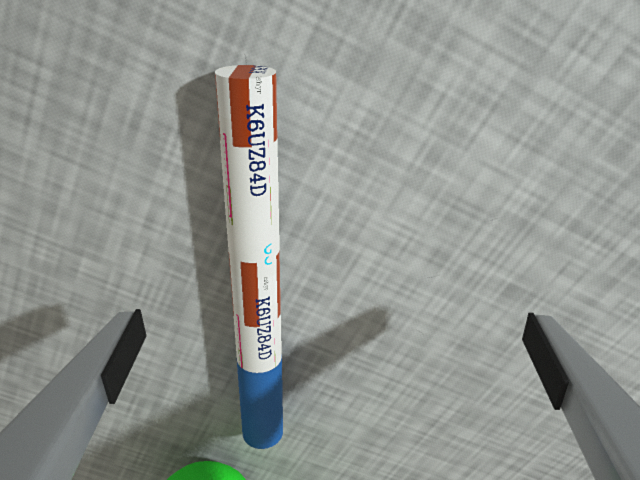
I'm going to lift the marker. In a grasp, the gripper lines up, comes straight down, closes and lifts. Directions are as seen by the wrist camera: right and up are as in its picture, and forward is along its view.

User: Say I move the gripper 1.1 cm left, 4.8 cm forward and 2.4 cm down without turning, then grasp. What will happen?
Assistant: It's held firmly, and lifts cleanly.

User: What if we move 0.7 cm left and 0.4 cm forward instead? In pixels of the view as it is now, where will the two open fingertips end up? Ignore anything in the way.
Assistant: (123, 320) and (492, 323)

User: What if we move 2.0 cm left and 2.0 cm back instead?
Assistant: (35, 335) and (474, 339)

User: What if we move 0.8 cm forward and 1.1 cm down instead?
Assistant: (153, 355) and (514, 359)
